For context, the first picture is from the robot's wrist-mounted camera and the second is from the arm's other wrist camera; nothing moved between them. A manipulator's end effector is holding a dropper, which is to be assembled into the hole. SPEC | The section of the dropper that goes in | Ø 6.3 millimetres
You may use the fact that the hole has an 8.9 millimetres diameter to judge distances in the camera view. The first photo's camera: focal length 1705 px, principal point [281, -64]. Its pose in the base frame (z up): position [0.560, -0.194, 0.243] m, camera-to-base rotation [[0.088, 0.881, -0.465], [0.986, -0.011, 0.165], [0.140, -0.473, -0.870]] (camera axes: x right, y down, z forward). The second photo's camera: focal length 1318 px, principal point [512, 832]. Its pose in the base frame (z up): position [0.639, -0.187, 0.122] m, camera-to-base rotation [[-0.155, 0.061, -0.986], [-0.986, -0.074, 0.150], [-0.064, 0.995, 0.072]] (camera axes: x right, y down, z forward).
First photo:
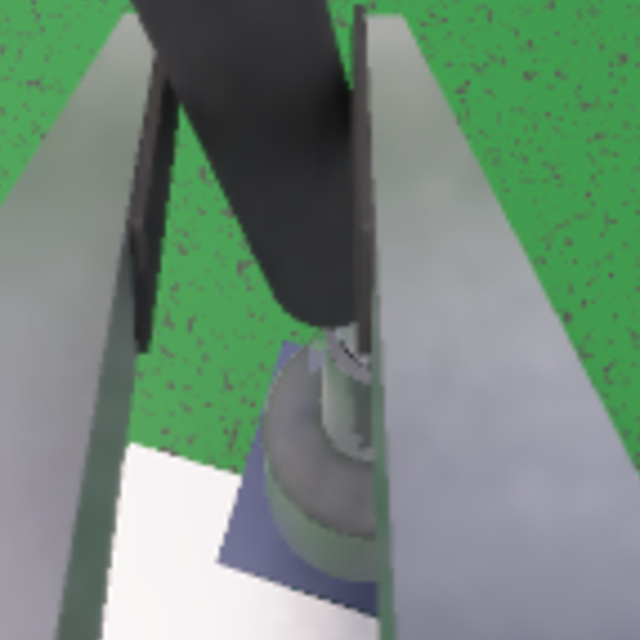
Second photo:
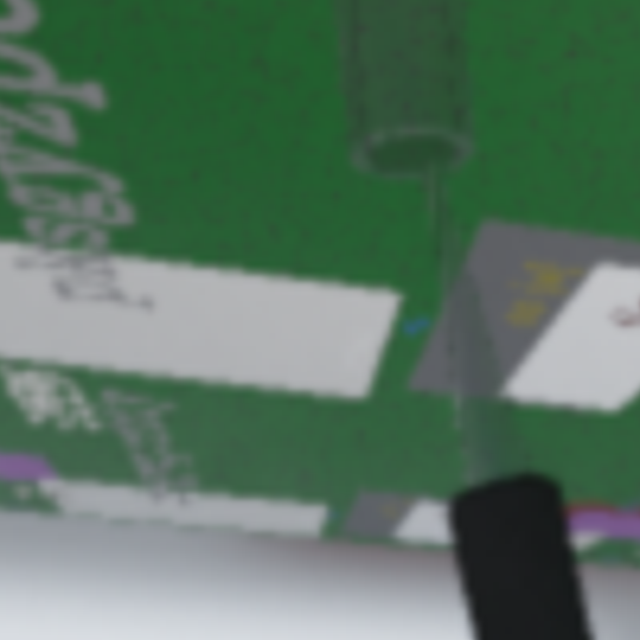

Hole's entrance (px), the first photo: [380, 330]
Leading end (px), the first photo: [363, 358]
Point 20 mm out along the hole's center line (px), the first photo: [388, 263]
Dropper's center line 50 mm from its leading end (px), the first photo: [302, 191]
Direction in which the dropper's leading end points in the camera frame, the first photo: [0.14, 0.48, 0.87]
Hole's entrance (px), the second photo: [413, 154]
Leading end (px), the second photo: [431, 163]
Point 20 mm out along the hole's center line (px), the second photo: [433, 371]
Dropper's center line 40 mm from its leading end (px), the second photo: [523, 592]
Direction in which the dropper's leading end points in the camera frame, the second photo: [-0.21, -0.98, -0.05]
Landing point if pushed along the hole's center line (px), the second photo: [428, 135]
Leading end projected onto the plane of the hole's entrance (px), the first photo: [362, 365]
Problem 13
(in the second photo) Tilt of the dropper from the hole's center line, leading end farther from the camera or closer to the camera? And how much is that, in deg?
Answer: Farther, 3°
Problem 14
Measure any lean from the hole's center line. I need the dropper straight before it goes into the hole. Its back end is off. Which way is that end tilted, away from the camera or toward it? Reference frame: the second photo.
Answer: Toward the camera.
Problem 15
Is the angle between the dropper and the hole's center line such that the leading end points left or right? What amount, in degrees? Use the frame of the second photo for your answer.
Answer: Left, 7°
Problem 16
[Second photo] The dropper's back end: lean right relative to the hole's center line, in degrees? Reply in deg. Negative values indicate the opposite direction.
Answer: 7
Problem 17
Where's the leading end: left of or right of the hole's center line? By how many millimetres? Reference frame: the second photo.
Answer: Right, 1.6 mm
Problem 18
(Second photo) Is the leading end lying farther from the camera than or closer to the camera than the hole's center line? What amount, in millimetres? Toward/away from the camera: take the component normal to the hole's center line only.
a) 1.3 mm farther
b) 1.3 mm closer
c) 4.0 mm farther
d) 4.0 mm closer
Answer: d
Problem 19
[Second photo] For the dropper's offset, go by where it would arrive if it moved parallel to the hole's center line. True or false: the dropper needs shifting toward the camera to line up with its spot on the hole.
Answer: False
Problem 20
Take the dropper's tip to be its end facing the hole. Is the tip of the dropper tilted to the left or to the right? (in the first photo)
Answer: The tip is tilted to the right.
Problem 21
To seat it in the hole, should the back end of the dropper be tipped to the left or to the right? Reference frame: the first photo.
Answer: right
